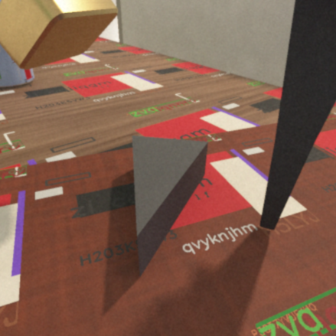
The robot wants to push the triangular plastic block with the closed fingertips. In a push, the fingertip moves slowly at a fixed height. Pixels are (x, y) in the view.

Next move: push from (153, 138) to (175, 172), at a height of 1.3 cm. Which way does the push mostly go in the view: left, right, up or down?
down

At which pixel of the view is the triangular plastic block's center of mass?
(162, 179)

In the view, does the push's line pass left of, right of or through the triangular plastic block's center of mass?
Right of it

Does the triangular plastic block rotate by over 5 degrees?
Yes.
